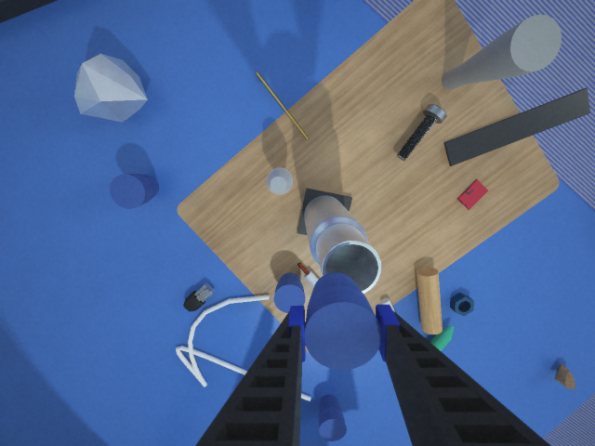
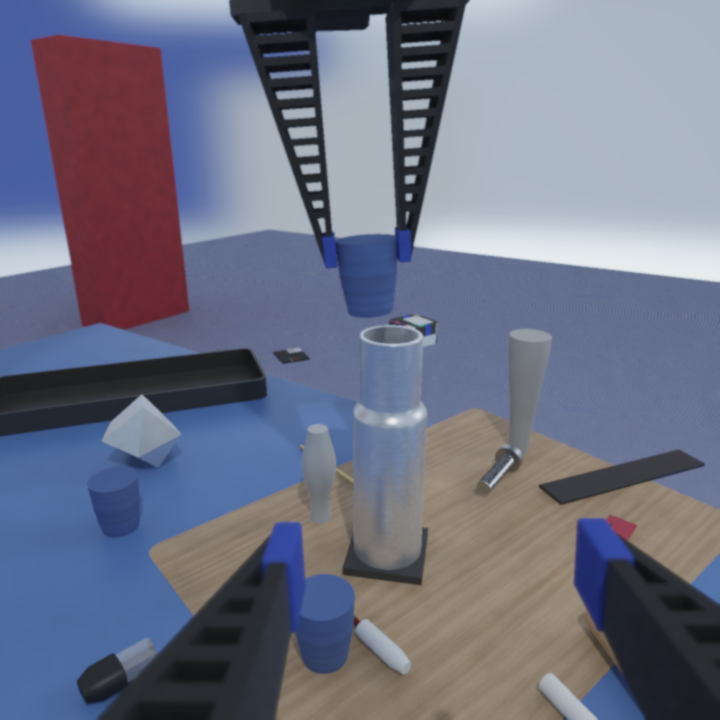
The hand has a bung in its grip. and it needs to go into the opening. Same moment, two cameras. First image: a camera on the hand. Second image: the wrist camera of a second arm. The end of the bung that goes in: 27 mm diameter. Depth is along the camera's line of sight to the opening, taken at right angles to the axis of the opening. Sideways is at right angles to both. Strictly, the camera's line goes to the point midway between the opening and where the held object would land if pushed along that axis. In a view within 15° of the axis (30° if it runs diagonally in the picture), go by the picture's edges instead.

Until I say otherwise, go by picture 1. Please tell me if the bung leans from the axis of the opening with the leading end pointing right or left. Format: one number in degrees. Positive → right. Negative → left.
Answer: 3
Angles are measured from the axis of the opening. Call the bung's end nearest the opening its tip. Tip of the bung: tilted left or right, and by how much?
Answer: Right by 3°
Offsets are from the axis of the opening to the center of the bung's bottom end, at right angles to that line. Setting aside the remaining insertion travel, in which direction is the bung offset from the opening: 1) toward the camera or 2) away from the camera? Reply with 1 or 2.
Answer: 2
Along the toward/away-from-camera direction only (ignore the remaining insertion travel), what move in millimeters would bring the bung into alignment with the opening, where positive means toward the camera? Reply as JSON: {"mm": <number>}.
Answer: {"mm": 1.7}
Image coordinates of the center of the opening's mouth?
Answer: (351, 269)
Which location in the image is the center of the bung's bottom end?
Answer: (335, 293)
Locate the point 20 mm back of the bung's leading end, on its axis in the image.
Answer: (339, 315)
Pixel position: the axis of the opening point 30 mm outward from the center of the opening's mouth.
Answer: (365, 297)
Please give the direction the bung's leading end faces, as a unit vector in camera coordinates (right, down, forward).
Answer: [0.04, -0.24, 0.97]
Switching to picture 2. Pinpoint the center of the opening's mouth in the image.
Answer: (391, 334)
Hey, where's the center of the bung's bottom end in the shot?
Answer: (370, 311)
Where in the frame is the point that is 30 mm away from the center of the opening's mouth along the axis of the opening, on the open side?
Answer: (392, 276)
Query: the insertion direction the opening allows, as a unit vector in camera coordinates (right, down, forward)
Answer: [0.01, 0.93, 0.36]
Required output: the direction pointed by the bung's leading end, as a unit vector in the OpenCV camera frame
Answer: [0.07, 0.93, 0.35]
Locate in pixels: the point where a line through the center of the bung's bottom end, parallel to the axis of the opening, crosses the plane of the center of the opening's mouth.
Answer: (370, 339)
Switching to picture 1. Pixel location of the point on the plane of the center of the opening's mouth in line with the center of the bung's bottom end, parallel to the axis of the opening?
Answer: (331, 280)
